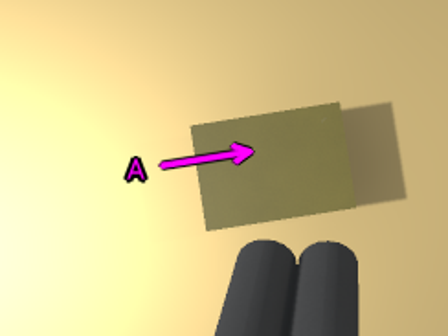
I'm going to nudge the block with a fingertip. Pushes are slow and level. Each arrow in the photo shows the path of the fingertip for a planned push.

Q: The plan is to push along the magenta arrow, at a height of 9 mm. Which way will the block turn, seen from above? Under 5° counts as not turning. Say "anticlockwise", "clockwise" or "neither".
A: clockwise
